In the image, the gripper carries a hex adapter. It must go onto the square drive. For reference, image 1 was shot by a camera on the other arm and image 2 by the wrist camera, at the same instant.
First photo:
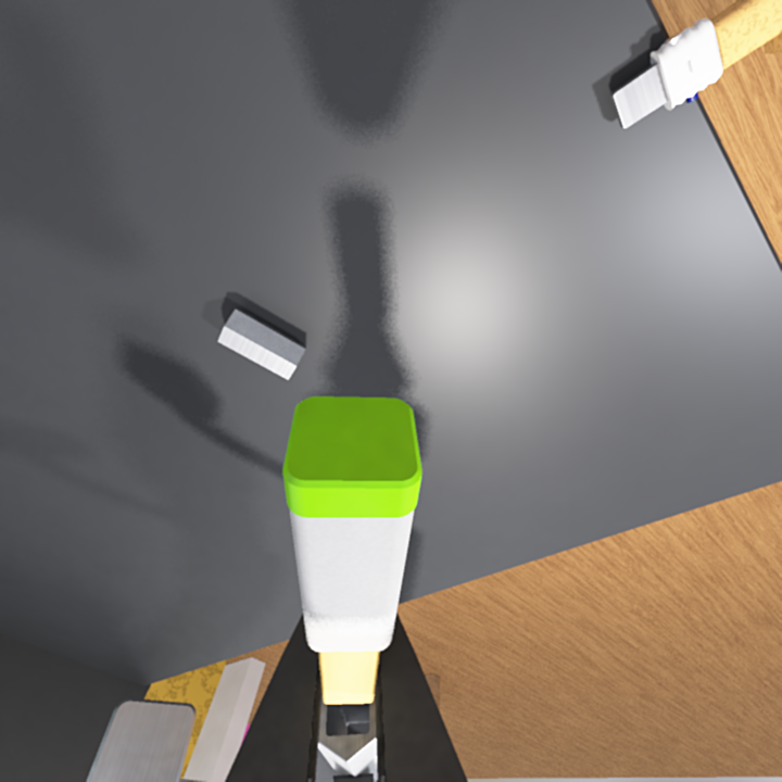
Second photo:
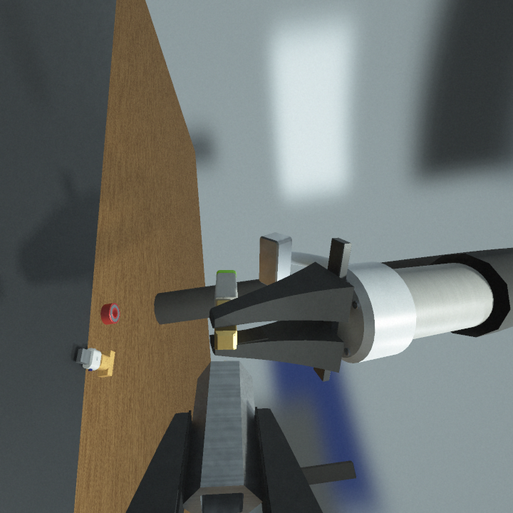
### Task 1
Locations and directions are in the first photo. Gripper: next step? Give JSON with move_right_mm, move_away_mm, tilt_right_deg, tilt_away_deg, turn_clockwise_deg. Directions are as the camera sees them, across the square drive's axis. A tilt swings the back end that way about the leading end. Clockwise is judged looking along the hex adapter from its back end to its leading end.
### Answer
{"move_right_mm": 0.0, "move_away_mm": 0.0, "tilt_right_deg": -8, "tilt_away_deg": -1, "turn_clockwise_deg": 0}
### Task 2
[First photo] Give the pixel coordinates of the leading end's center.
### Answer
(348, 707)
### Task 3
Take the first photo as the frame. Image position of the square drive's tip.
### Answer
(348, 676)
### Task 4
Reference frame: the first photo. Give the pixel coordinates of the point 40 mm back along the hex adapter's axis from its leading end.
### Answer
(361, 740)
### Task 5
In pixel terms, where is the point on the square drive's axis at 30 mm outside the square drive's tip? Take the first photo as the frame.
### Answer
(348, 711)
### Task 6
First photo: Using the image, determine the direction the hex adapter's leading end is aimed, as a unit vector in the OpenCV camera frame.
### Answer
[-0.08, -0.78, -0.63]
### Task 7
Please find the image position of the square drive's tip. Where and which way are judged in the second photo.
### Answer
(225, 342)
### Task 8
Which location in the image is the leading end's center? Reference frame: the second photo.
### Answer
(225, 377)
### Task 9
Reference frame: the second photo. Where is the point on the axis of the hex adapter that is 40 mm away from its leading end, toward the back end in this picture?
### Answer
(222, 478)
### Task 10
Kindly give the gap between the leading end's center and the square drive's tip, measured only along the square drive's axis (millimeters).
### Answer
26 mm
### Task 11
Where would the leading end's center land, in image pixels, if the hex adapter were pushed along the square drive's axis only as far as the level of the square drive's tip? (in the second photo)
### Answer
(225, 342)
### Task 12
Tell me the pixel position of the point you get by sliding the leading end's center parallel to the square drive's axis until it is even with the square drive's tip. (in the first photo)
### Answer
(348, 676)
